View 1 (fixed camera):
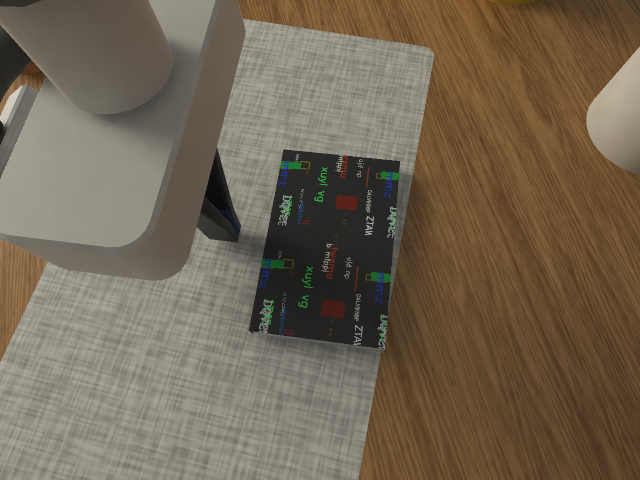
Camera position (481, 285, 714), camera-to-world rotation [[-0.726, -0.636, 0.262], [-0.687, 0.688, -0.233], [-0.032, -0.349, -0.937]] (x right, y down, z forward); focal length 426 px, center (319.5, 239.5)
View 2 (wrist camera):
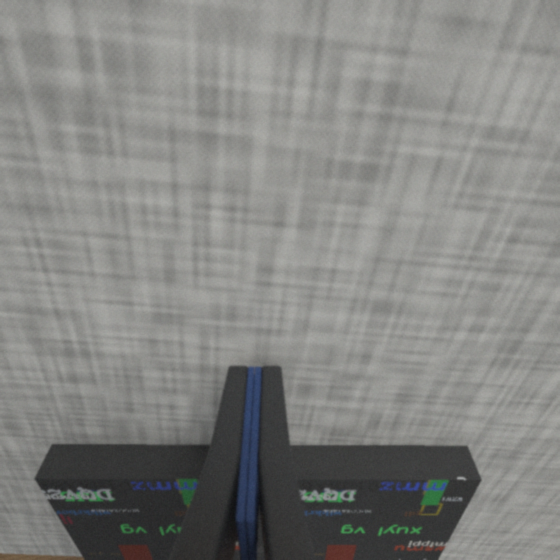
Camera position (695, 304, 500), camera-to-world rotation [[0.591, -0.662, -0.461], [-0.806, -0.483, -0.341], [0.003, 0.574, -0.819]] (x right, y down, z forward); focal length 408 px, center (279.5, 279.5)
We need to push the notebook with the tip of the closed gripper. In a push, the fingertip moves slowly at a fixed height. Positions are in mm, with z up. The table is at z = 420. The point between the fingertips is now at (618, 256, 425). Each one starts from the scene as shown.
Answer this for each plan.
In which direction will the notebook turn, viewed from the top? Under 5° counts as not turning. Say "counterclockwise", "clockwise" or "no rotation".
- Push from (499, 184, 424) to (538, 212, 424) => clockwise
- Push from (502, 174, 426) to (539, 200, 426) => no rotation
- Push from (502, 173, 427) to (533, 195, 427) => no rotation
